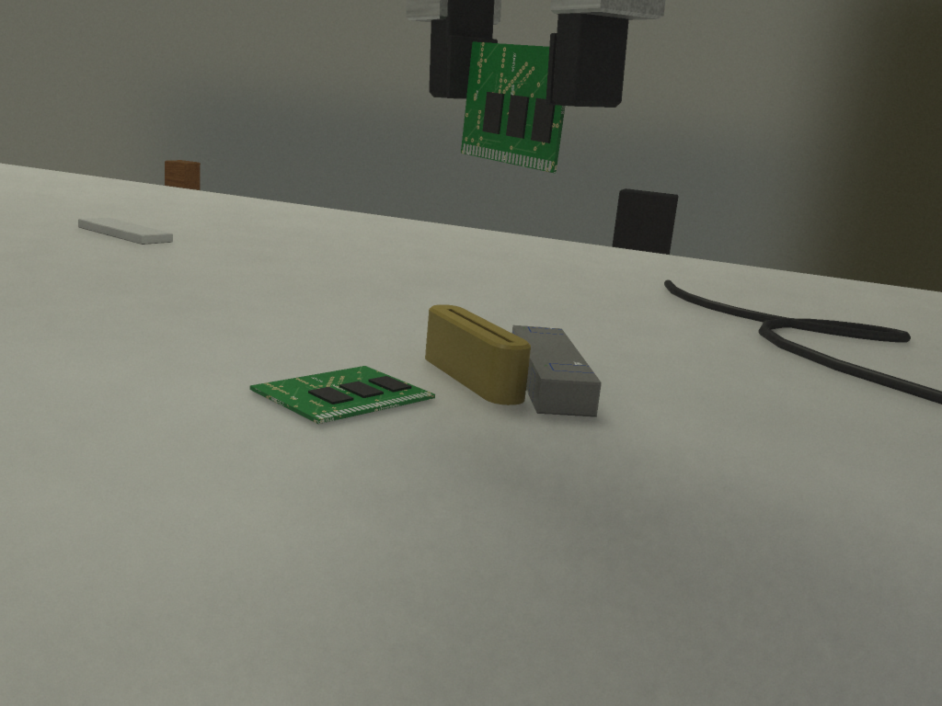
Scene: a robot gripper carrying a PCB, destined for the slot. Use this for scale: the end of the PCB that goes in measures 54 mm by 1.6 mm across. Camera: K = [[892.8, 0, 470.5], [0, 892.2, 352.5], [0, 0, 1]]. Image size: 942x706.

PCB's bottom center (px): (505, 162)
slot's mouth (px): (478, 324)
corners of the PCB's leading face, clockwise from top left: (461, 153), (464, 153), (554, 172), (551, 172)
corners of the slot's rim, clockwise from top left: (446, 308), (451, 308), (514, 342), (509, 342)
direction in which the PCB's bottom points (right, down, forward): [-0.11, 0.95, 0.29]
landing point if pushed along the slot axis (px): (488, 330)
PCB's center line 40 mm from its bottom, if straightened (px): (516, 51)
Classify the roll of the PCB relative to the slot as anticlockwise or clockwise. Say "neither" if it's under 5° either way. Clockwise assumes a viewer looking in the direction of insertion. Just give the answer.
anticlockwise
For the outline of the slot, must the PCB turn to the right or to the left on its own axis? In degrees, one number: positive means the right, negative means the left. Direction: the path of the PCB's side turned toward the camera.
-10.9
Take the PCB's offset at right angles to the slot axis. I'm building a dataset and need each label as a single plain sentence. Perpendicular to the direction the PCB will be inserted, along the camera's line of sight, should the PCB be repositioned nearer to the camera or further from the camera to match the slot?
It should be repositioned further from the camera.
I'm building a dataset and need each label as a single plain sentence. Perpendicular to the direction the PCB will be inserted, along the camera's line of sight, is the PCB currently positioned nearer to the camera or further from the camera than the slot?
It is positioned nearer to the camera.
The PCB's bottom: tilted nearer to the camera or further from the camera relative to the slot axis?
further
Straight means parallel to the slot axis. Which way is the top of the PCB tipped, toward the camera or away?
toward
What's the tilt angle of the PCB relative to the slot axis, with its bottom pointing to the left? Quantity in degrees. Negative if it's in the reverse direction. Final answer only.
1.2
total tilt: 2.0°
